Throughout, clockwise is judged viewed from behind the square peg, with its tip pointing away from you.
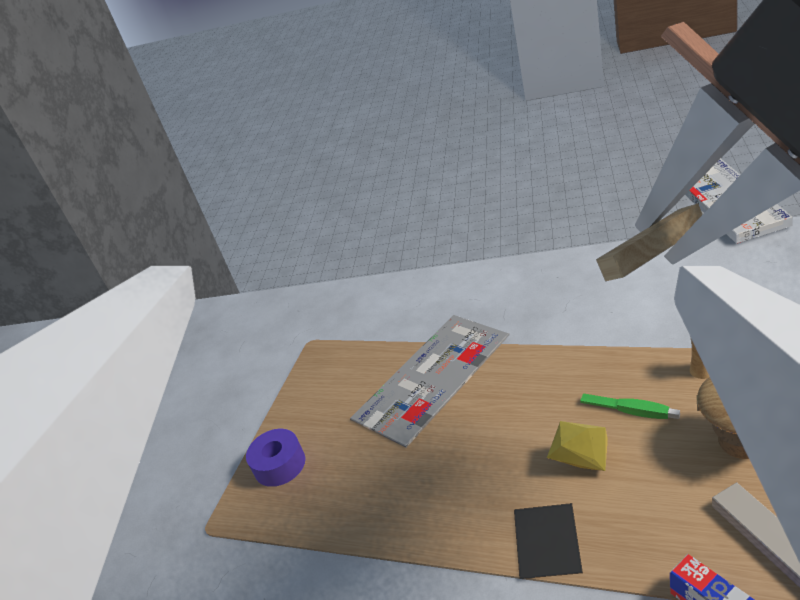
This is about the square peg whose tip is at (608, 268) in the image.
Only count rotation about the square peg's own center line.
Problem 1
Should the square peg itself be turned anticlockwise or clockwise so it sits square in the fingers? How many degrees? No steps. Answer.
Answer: clockwise, 26 degrees
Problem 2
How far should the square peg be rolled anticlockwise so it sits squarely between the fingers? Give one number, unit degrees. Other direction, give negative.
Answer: -26
